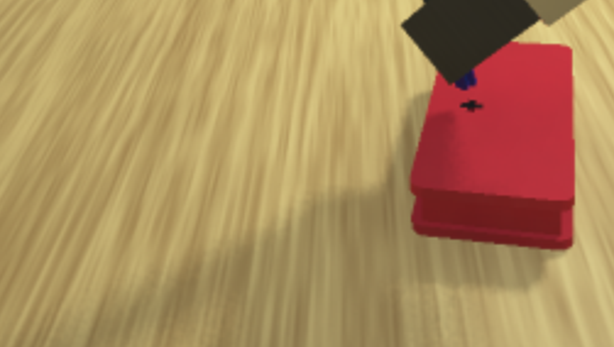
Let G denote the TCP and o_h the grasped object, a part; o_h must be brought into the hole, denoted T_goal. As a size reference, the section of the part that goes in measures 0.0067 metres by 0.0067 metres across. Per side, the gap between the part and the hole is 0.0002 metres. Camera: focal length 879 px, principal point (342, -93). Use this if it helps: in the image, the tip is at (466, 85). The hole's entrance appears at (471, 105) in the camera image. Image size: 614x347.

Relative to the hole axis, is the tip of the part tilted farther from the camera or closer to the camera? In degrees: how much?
Unclear from this view: somewhere between 27° closer and 4° farther. A closer look or another angle would help.

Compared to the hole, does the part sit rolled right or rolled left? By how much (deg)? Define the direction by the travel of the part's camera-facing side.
Hard to tell from this view: somewhere between 16° left and 34° right. A closer look or another angle would help.
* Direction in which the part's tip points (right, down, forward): [0.27, 0.93, 0.26]

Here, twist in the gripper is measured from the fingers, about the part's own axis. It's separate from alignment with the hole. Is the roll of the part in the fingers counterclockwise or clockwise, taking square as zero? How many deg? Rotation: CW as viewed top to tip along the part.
Unclear from this view: probably between 8° clockwise and 42° counterclockwise. I'd look again from closer, or from another side.
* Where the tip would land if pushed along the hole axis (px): (466, 105)

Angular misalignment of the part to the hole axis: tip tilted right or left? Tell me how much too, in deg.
Can't tell exactly from this view: somewhere between 12° left and 20° right. I'd look again from closer, or from another side.
